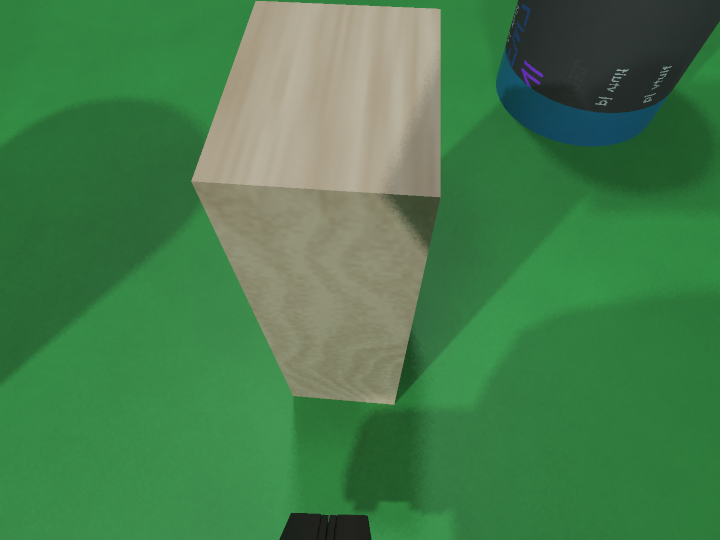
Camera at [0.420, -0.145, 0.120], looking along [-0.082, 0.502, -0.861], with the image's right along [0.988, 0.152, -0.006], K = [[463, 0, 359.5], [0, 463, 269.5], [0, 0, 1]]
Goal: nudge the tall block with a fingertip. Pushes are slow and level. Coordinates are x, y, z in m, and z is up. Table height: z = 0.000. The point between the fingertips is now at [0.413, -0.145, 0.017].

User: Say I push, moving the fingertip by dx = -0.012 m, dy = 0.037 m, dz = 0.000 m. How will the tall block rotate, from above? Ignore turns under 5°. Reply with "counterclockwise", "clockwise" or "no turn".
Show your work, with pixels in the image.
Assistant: The push goes from [328, 537] to [308, 349].
In the image, it goes mostly up.
The center of mass is at [344, 260]. Projected to the push's height, it's at [348, 313].
The push's line passes left of the center of mass.
Pushing up, left of the center of mass, turns it clockwise.
Answer: clockwise

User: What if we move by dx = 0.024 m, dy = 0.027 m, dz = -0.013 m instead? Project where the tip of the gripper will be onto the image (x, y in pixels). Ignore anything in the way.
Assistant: [449, 427]
